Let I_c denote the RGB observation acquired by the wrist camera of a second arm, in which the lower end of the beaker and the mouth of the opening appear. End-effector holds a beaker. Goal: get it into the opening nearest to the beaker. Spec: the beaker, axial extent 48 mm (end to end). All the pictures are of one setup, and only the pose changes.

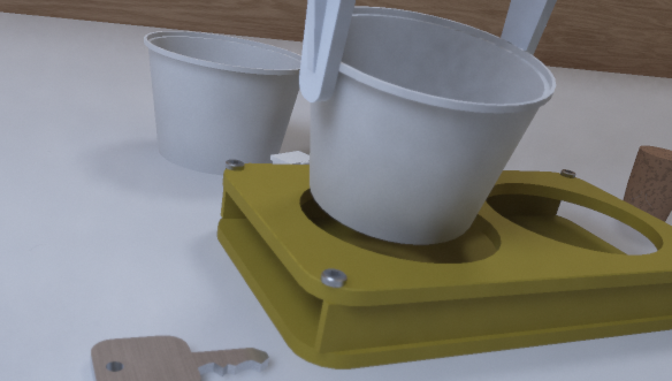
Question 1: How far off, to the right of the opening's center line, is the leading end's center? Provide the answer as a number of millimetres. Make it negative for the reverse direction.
-4
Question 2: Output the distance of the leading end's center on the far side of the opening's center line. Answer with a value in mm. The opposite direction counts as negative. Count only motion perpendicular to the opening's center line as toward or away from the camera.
4
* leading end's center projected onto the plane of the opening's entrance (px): x=388, y=210
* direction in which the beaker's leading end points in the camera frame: [-0.18, 0.78, 0.59]
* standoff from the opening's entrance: 5 mm

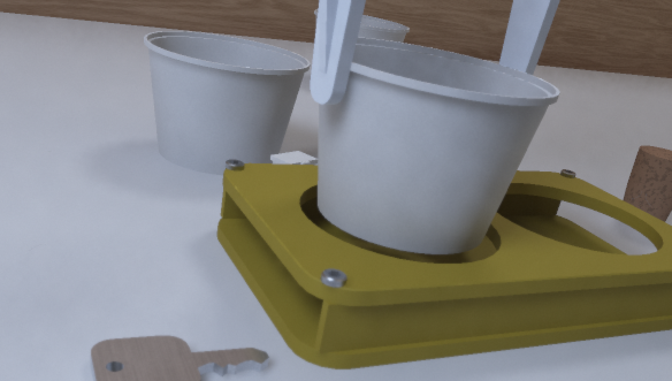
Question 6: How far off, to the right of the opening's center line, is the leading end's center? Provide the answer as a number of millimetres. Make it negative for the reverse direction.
0
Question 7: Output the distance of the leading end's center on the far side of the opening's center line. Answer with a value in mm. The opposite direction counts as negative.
0
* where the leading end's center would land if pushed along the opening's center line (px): x=400, y=217
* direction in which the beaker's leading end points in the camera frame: [-0.17, 0.88, 0.44]
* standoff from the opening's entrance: 0 mm

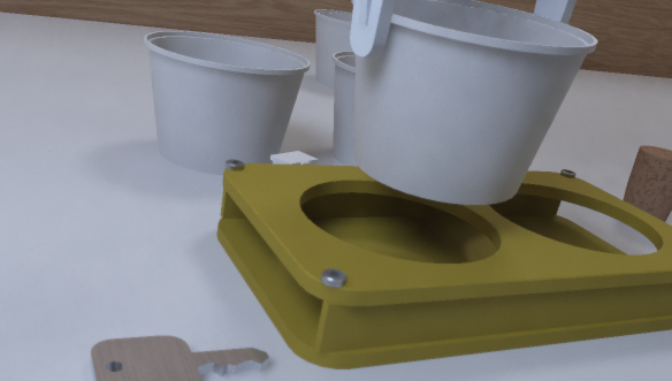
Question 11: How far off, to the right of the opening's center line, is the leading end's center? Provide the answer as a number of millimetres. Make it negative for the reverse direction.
7
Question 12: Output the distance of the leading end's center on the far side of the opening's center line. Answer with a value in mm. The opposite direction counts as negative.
12
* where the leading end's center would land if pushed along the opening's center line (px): x=424, y=210
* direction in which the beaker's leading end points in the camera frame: [-0.16, 0.86, 0.49]
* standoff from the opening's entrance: 15 mm

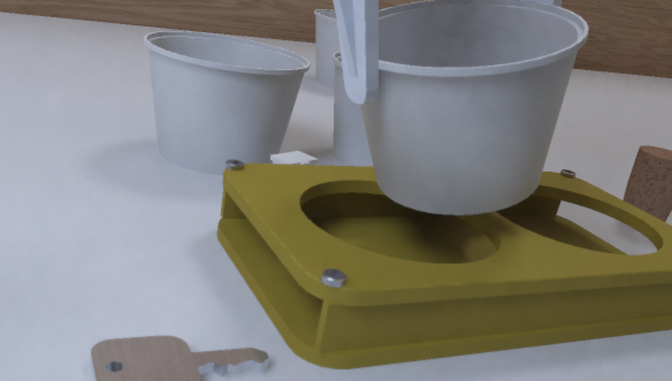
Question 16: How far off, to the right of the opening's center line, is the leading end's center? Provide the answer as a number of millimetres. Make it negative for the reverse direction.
14
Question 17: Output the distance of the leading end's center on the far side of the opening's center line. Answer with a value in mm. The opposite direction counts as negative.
20
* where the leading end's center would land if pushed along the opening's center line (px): x=447, y=208
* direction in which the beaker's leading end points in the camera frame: [0.08, 0.81, 0.58]
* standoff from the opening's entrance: 12 mm

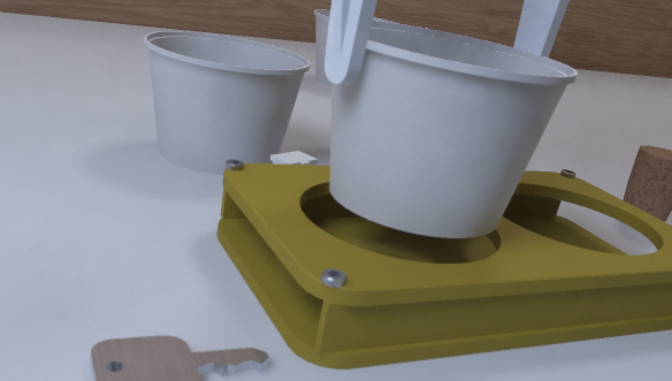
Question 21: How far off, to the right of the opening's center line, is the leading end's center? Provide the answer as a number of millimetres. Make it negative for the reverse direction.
3
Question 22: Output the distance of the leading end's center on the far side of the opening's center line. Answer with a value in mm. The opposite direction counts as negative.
-1
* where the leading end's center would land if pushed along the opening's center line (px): x=409, y=219
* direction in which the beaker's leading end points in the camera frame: [-0.17, 0.88, 0.44]
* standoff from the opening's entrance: 6 mm

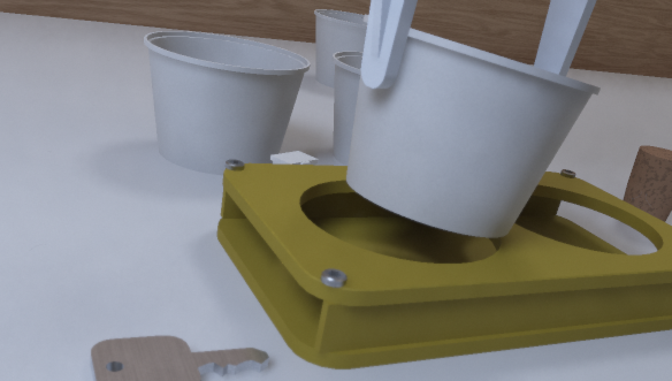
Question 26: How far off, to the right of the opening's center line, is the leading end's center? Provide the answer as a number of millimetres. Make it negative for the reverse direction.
7
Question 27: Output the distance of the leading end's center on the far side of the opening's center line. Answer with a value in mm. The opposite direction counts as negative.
2
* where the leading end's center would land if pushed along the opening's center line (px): x=422, y=220
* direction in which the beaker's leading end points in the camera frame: [-0.28, 0.89, 0.35]
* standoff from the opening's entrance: 6 mm
